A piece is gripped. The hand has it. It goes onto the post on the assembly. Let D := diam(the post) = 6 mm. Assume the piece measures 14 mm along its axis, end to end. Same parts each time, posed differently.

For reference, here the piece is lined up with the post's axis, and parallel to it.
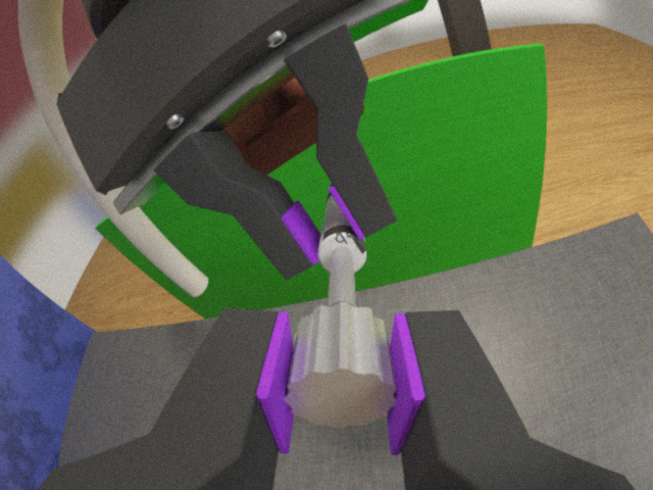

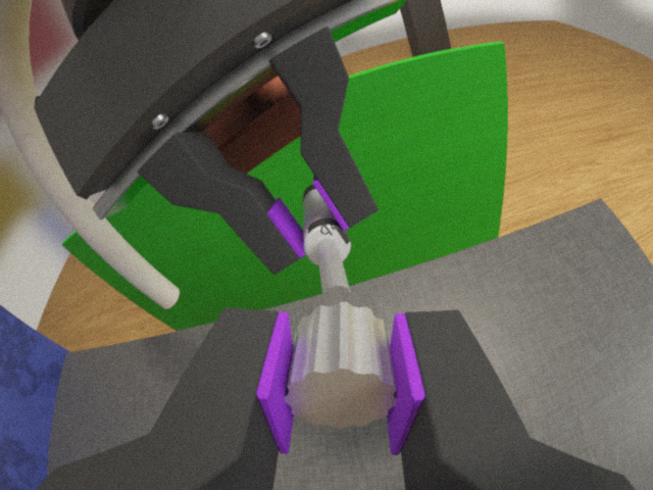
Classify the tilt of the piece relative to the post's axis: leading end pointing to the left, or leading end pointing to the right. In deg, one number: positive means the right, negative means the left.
8

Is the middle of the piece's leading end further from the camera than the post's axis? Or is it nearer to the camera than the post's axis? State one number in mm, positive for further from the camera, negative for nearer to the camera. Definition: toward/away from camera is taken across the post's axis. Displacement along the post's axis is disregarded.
1.1

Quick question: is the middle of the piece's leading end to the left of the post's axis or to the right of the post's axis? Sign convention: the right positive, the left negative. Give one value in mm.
-0.7

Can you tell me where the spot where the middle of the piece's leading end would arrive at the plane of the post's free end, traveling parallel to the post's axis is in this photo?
(334, 301)

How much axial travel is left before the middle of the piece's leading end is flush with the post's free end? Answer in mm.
11.6 mm

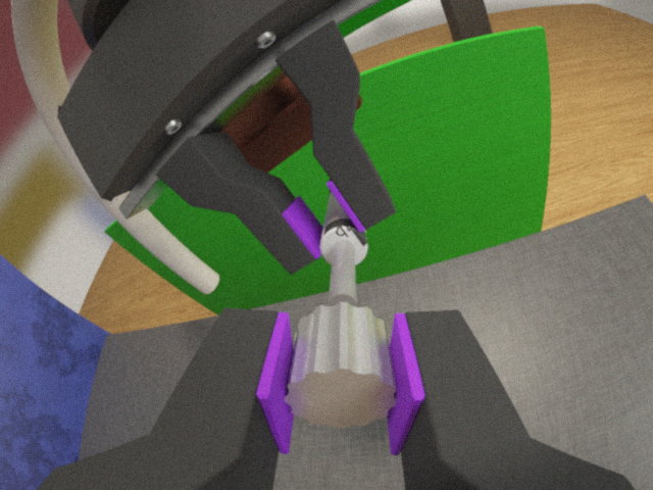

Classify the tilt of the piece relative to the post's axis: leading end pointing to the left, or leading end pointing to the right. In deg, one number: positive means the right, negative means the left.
-1

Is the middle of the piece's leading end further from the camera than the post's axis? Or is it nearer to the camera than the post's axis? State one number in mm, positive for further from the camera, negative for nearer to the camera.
0.0

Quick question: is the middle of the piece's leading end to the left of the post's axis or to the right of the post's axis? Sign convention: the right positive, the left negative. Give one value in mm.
0.0

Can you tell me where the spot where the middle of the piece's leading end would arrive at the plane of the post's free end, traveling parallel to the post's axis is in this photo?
(342, 305)

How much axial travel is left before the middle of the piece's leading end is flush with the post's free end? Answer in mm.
9.7 mm

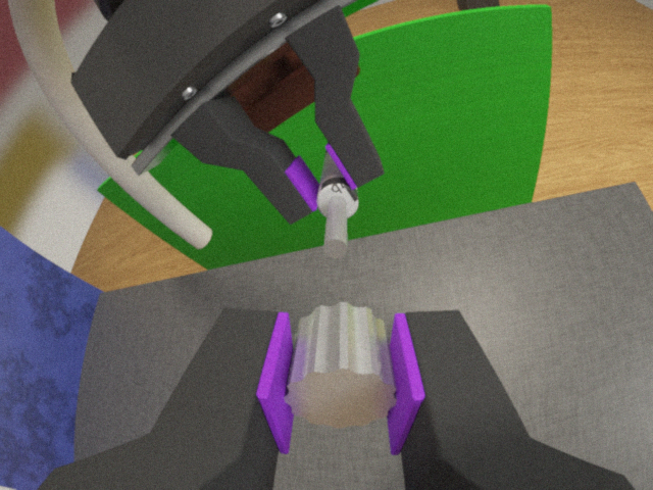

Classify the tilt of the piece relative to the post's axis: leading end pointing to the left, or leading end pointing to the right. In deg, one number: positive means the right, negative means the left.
0

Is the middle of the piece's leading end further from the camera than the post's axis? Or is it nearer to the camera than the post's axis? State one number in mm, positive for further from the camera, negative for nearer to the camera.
-0.1

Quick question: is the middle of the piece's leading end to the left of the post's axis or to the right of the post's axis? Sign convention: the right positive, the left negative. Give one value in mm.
1.8

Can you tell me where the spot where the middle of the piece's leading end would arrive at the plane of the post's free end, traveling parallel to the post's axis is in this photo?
(342, 249)

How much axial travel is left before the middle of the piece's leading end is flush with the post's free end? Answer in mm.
27.4 mm

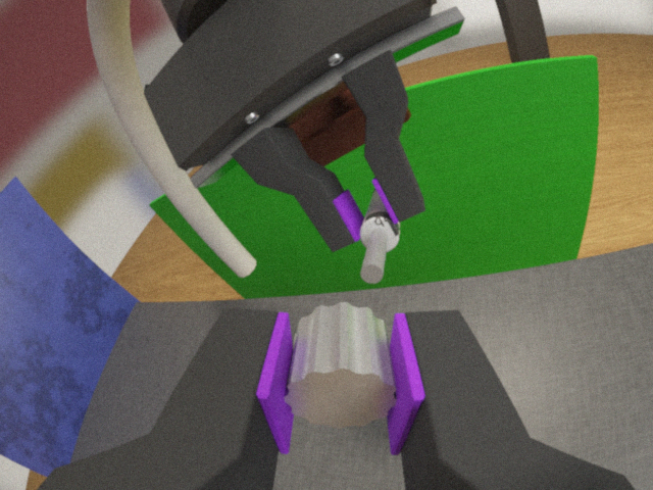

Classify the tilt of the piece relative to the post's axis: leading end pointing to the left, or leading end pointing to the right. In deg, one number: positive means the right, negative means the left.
-11

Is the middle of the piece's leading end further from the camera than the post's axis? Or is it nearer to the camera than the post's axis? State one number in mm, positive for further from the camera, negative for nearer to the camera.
-2.4

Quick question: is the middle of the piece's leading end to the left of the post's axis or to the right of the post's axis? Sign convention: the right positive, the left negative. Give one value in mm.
-3.0

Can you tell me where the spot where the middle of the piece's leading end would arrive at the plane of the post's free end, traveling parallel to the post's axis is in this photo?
(362, 264)

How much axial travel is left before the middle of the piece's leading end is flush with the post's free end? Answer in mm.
27.8 mm

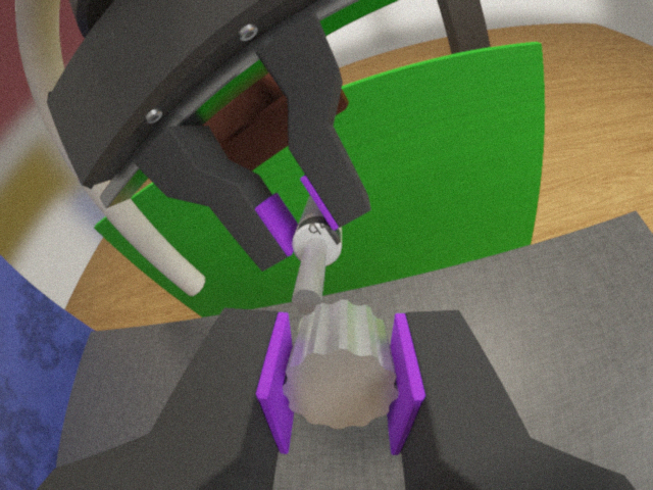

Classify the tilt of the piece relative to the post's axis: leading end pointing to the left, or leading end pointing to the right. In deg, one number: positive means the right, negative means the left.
2

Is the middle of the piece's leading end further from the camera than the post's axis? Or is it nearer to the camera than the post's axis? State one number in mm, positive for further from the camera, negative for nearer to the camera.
2.6

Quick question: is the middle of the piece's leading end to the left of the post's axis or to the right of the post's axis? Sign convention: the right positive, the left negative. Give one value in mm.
7.5

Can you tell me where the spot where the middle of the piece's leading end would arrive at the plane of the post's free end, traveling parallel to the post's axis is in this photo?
(341, 314)

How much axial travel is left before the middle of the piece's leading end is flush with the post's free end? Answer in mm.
7.6 mm

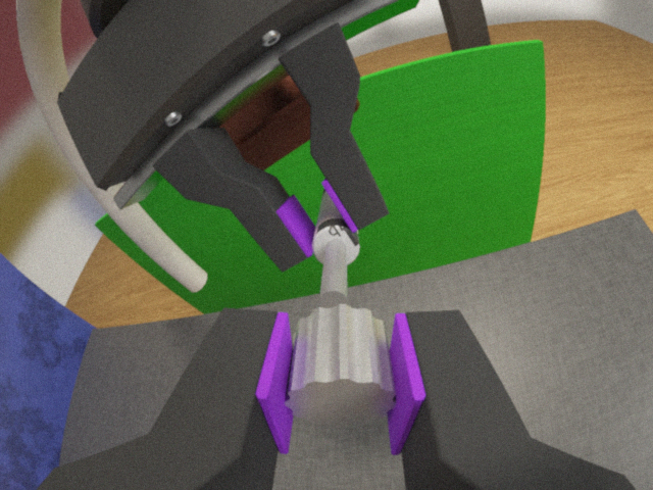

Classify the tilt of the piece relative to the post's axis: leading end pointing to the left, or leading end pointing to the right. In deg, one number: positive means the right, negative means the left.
-1

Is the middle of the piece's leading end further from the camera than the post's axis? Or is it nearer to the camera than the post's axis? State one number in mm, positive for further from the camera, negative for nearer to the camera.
0.0

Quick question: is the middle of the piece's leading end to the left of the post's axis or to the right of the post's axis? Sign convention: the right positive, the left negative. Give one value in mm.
1.6

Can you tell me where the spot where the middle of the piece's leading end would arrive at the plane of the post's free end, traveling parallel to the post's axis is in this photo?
(340, 302)

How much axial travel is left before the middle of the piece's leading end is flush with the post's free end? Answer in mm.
10.6 mm

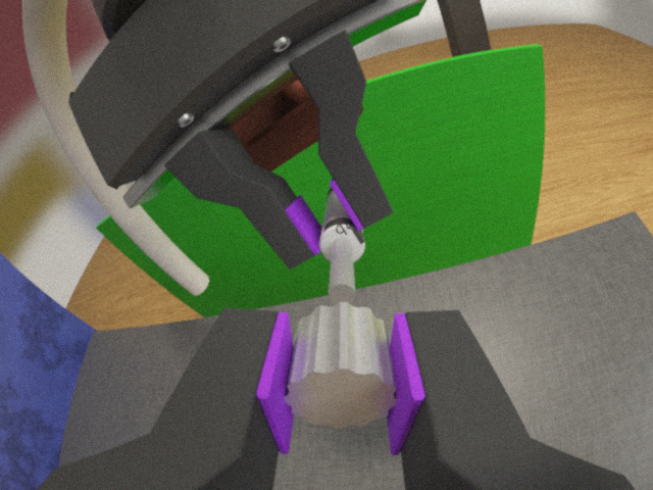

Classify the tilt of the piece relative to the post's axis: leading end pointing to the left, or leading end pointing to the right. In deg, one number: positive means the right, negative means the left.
0

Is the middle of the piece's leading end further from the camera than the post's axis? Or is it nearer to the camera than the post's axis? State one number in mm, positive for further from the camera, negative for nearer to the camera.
0.1

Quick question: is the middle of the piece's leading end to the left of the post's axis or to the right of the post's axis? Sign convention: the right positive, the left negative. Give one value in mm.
0.0

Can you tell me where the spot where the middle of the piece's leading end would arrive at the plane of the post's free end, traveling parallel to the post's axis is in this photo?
(341, 295)

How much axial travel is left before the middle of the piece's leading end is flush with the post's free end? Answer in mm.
13.7 mm
